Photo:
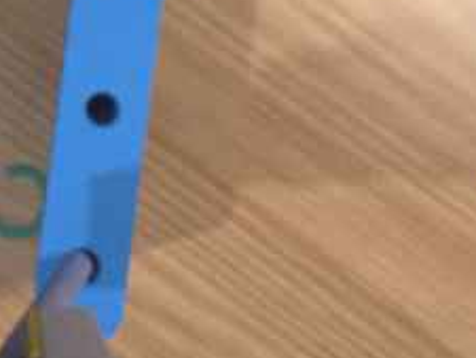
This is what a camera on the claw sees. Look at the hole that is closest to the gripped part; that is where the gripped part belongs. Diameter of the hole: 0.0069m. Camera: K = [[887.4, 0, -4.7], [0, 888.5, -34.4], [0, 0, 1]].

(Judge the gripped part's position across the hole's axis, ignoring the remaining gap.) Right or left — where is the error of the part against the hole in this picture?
Left

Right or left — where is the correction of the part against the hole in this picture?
Right

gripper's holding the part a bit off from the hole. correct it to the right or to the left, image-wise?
to the right

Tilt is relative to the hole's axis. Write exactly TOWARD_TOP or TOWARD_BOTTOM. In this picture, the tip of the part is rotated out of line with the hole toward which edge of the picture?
TOWARD_TOP

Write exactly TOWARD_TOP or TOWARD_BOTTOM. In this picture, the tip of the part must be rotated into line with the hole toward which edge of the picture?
TOWARD_BOTTOM

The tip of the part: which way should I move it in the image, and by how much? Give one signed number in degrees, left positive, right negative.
12.3°

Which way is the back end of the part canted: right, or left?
It's canted left.
